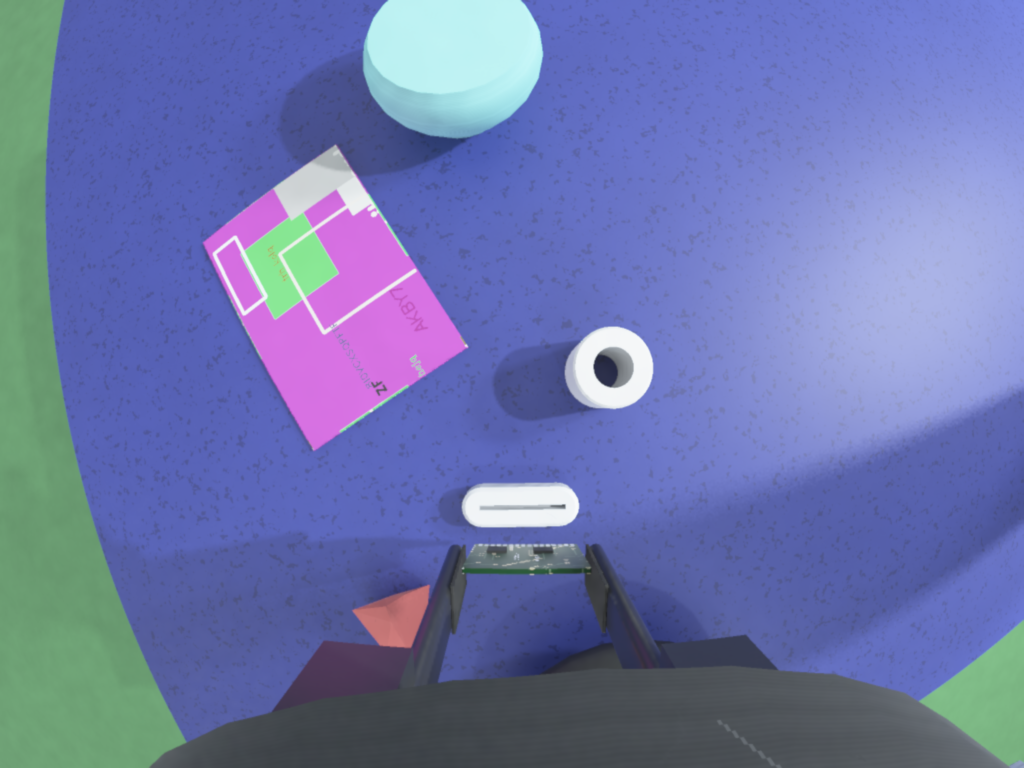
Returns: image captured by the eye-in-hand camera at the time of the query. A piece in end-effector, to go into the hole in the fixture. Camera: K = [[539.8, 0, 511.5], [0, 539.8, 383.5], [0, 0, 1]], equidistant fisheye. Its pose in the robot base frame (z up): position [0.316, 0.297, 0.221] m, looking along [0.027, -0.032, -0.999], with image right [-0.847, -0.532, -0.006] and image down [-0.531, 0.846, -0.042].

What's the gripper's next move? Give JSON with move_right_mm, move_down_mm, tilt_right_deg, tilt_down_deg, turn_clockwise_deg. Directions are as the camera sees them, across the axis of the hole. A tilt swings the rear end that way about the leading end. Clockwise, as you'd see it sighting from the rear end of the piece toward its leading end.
{"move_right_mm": -0.6, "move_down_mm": -6.9, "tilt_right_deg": 1, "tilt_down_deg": 5, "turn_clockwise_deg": -1}
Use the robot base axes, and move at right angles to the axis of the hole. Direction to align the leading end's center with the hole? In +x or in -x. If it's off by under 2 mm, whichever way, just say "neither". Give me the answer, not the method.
+x
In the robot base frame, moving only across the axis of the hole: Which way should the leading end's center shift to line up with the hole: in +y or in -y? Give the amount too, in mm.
-y, 5.6 mm
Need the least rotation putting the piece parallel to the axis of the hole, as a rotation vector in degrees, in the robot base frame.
[-4, -4, 0]
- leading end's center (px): (525, 546)
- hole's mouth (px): (522, 507)
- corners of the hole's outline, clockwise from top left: (478, 505), (566, 504), (566, 509), (479, 510)
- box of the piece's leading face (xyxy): [475, 543, 576, 548]
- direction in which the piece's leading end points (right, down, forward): [0.02, 0.13, 0.99]
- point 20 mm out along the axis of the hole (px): (523, 517)
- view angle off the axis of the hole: 10.8 deg
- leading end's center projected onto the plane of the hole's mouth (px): (524, 524)
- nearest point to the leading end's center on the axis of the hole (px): (524, 526)
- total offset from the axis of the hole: 7.0 mm
